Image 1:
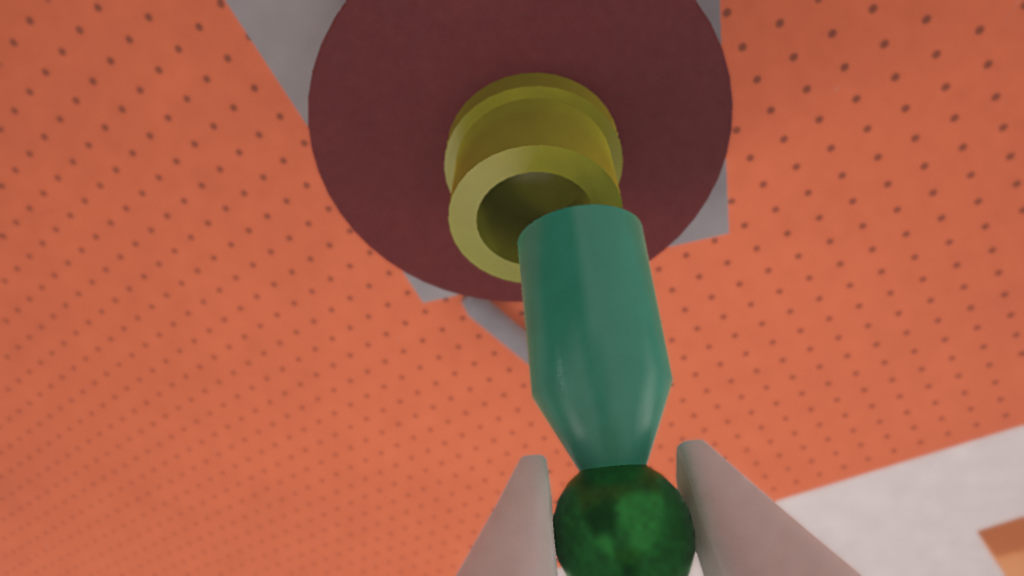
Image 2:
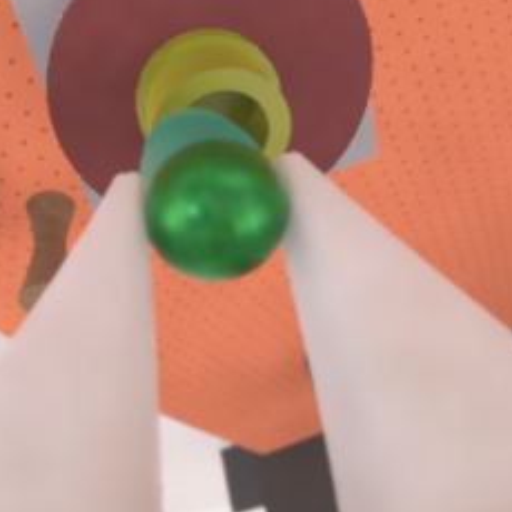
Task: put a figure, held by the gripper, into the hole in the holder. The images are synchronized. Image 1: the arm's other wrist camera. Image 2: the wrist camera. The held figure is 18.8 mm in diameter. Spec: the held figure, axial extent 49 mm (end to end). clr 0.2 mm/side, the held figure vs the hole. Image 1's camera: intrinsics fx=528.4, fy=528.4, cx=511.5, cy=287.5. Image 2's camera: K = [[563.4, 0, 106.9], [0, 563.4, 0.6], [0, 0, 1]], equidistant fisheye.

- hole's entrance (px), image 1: (535, 222)
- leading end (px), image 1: (578, 236)
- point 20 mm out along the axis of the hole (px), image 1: (539, 315)
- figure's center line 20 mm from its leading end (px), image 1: (597, 364)
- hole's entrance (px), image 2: (222, 135)
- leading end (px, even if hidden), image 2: (193, 157)
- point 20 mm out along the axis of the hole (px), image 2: (243, 189)
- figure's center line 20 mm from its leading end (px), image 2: (201, 177)
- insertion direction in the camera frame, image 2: [0.01, -0.23, 0.97]
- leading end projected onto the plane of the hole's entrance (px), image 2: (189, 143)
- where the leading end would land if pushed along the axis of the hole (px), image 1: (575, 214)
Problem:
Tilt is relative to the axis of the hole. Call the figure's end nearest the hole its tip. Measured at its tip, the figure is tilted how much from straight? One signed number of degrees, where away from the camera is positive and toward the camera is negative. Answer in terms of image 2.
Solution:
+21°
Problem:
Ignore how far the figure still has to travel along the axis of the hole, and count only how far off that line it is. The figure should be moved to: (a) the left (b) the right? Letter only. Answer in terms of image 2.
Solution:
b
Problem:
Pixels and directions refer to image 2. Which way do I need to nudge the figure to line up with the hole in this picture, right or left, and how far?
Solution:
Right, 7 mm
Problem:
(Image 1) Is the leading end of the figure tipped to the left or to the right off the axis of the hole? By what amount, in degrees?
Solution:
2° left
